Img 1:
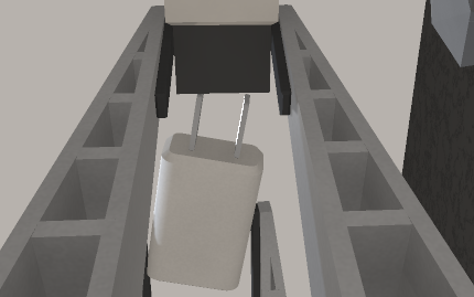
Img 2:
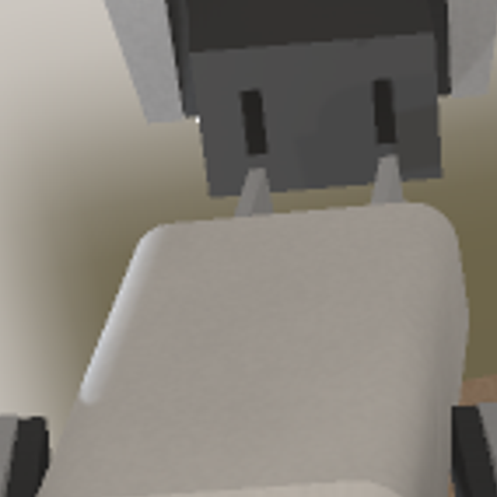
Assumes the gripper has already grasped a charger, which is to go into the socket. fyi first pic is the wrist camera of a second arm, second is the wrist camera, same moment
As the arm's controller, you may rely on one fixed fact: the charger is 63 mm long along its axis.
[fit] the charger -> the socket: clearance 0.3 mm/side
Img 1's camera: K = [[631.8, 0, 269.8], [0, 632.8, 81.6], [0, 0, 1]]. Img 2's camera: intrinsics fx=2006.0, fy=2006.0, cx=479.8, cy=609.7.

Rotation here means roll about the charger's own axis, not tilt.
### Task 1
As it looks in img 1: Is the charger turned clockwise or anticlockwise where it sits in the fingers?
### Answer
clockwise

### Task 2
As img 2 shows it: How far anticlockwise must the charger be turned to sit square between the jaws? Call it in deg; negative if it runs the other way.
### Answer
-9.6

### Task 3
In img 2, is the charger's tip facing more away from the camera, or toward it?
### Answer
away
